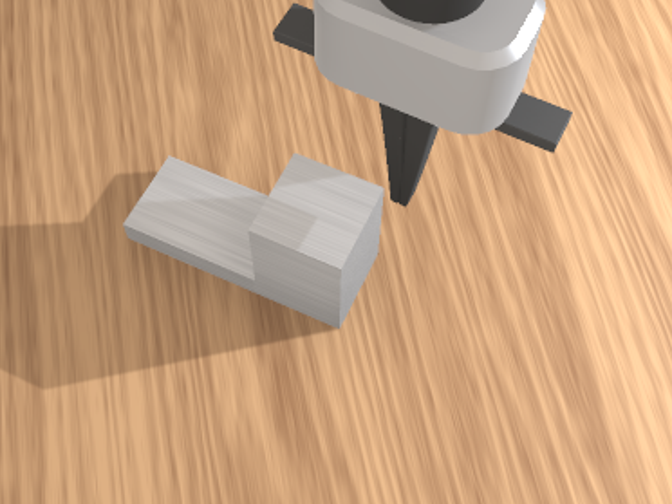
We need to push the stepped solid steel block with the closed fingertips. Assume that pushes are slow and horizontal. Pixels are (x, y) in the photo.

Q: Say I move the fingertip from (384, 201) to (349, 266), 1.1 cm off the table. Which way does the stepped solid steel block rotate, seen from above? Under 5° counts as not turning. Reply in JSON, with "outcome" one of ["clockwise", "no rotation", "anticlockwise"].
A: {"outcome": "clockwise"}
